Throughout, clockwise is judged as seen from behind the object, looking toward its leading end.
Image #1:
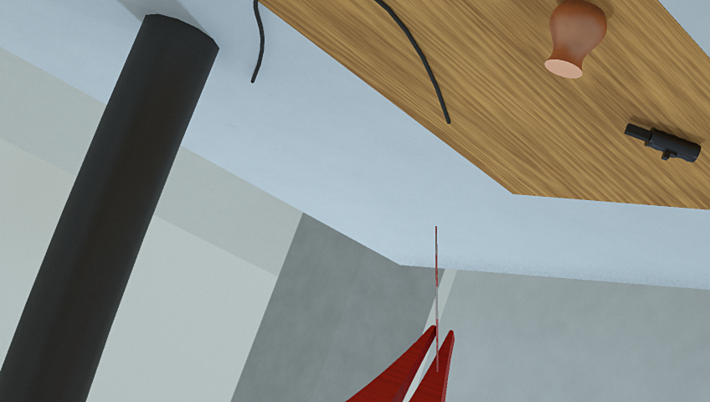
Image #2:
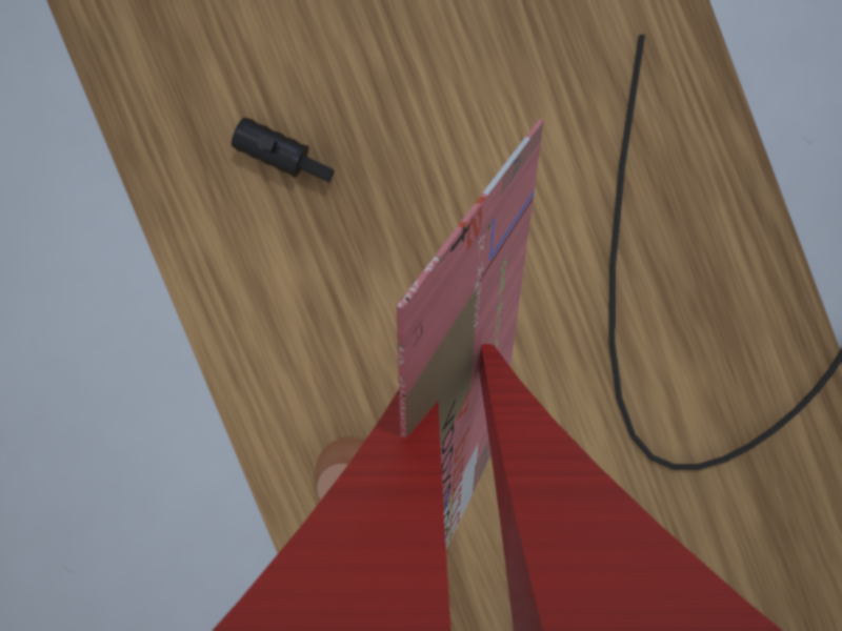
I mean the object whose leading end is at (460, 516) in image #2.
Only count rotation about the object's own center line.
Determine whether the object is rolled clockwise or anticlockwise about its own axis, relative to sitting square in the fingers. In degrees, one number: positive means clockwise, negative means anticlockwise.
25
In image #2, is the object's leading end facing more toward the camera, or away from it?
Away
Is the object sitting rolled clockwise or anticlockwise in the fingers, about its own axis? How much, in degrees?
Clockwise, 25°
